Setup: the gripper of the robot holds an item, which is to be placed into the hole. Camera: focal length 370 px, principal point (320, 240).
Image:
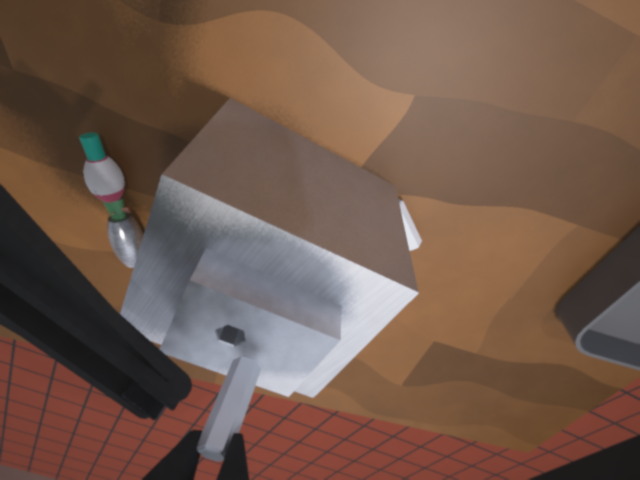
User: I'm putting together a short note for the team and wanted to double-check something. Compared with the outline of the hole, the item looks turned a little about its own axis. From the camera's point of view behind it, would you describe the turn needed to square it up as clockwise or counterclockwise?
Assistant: Clockwise
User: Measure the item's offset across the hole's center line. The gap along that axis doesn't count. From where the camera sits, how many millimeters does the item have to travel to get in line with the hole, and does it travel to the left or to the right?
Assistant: 8 mm, to the left
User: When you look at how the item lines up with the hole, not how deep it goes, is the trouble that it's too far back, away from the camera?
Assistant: Yes
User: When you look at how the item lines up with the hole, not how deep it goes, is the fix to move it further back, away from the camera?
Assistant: No
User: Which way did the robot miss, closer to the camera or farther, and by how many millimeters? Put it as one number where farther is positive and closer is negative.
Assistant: +8 mm
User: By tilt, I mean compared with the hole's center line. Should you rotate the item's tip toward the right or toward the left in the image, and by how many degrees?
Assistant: Toward the left, 6°
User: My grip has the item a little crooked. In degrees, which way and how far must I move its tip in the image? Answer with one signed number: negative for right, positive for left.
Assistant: 6°
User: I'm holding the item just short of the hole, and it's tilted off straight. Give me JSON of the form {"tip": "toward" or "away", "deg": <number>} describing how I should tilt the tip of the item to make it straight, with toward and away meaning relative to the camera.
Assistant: {"tip": "away", "deg": 5}
